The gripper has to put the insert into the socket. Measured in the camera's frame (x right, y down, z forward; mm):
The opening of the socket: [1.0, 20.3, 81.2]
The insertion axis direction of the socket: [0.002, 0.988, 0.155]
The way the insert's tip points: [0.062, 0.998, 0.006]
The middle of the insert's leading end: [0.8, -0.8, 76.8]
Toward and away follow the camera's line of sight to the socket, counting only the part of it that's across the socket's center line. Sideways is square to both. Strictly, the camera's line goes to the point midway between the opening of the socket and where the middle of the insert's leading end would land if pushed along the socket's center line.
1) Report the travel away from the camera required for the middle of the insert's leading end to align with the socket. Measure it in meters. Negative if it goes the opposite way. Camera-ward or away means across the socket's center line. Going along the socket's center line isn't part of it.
0.0011

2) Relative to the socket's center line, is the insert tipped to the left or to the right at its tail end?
left

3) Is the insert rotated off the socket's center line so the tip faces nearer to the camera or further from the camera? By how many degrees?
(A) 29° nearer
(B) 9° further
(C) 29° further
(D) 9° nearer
D

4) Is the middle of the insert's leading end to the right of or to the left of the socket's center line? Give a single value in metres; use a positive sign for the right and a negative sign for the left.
-0.0001
